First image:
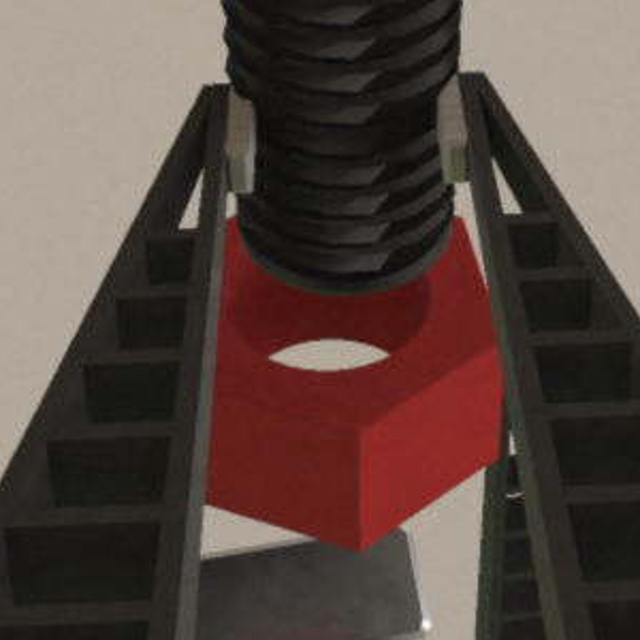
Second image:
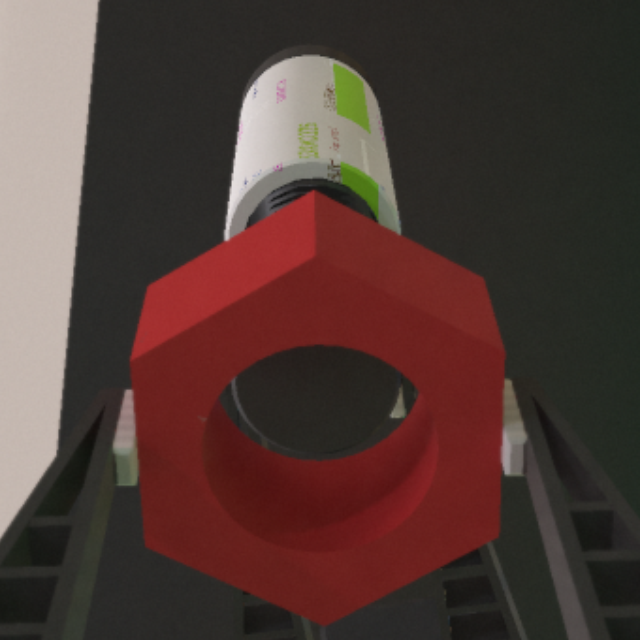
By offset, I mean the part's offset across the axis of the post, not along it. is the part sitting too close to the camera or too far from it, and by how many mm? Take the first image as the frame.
too far from the camera, 12.3 mm
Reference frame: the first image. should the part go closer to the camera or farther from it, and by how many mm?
closer to the camera, 12.3 mm
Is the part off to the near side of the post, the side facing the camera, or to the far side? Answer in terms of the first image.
far
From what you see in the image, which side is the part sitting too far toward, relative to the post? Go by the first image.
The left
